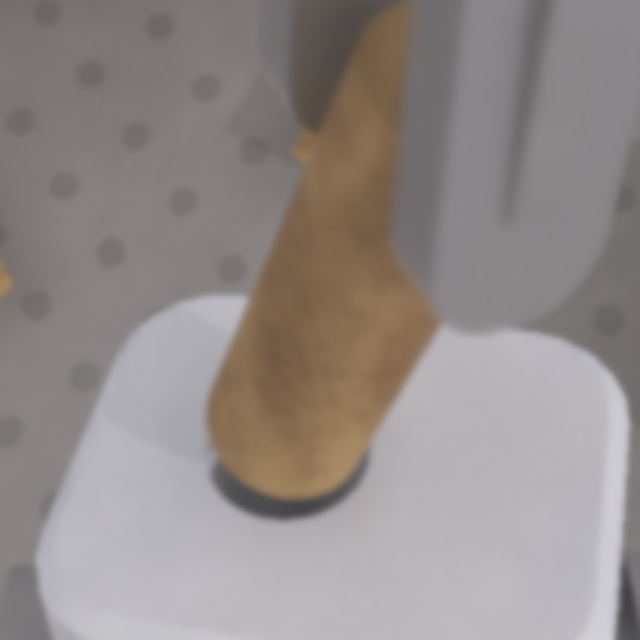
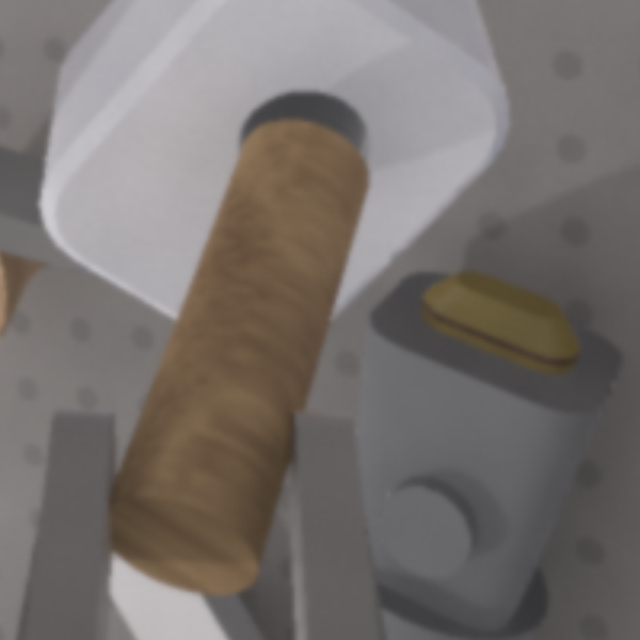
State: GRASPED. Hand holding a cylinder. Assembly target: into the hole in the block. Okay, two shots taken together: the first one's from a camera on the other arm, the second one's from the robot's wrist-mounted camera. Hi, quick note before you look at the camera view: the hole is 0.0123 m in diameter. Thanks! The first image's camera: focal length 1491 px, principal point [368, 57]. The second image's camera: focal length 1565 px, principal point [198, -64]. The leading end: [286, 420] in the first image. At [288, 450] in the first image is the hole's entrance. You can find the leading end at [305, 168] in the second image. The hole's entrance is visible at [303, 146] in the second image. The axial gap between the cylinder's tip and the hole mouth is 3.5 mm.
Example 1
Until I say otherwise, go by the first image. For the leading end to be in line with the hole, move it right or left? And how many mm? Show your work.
Leading end at [286, 420], hole at [288, 450]
Gap along the axis ≈ 3.5 mm
Pushed straight in, it lands at [288, 451]
Its miss has a component of 0.3 px right
Scale that way ≈ 13.5 px/mm
Offset = 0.3 / 13.5 = 0.0 mm
So: 0.0 mm
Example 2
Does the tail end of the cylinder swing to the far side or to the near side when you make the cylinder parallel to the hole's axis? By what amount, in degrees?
far side, 12°
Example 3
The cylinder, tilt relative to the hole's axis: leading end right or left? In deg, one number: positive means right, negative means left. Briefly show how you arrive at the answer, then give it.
Leading end at [286, 420]
20 mm back along its center line: [364, 269]
If it were straight, that would be at [268, 219]
The difference has a component of 90.2 px right
At about 15.6 px/mm, that's 90.2 / 15.6 = 5.8 mm
Its tail end leans asin(5.8 / 20) = 17° that way, so its leading end points left
So: -17
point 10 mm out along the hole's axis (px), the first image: [280, 359]
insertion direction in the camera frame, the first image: [0.02, 0.80, 0.60]
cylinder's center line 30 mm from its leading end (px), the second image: [211, 446]
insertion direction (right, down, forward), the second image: [0.00, -0.45, 0.89]
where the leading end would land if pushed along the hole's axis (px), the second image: [303, 146]
